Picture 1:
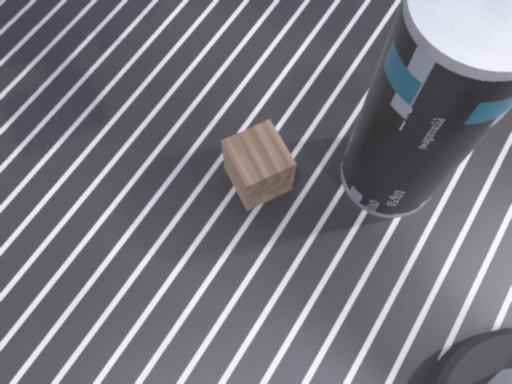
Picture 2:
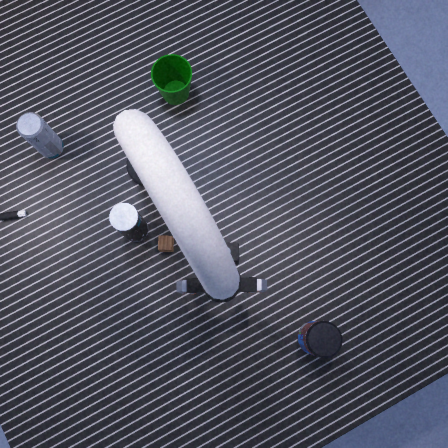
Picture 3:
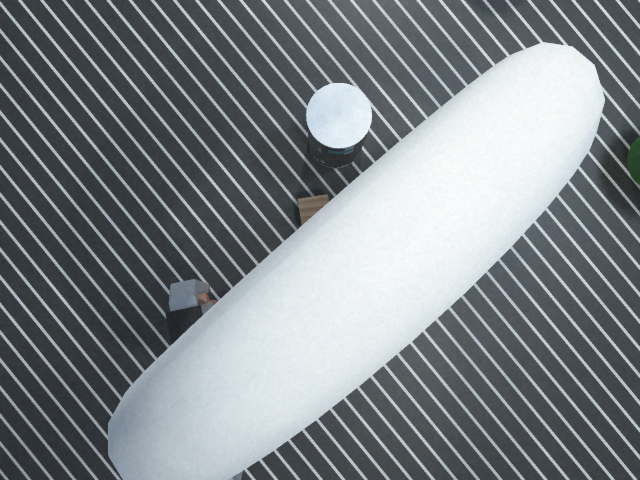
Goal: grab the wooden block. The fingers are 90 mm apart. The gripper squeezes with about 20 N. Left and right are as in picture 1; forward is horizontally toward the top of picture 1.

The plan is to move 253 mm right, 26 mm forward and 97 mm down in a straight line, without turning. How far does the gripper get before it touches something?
About 173 mm
